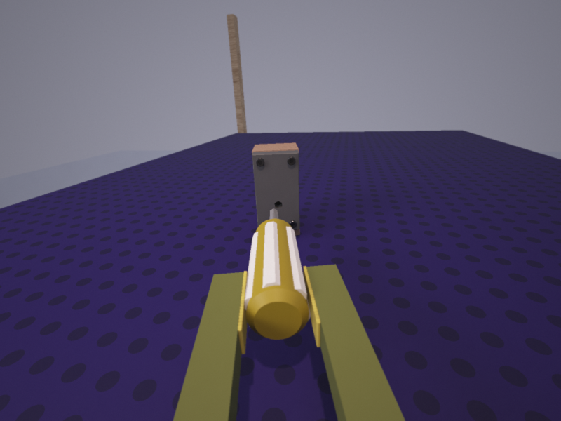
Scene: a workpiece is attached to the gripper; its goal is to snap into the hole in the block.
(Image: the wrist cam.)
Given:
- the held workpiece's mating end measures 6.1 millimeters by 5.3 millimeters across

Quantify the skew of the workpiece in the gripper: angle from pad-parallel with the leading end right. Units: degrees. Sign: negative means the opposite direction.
+1
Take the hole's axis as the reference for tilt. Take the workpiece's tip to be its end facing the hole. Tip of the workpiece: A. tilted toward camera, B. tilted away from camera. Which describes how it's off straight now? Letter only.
B
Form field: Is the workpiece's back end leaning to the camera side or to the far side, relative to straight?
The back end leans 2° to the camera side.
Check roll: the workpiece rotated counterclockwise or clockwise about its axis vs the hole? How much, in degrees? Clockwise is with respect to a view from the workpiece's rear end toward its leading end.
Can't tell exactly from this view: probably between 18° clockwise and 14° counterclockwise. A closer look or another angle would help.
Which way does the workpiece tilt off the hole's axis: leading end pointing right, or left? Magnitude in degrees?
Left, 1°
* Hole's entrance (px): (278, 204)
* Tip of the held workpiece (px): (273, 212)
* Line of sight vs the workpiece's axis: 21°
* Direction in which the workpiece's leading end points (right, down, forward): [-0.04, -0.35, 0.94]
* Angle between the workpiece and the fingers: 2°
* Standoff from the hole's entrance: 12.6 mm
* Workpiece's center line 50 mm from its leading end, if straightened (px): (273, 247)
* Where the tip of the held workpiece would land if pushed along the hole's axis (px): (273, 205)
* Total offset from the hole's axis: 3.5 mm
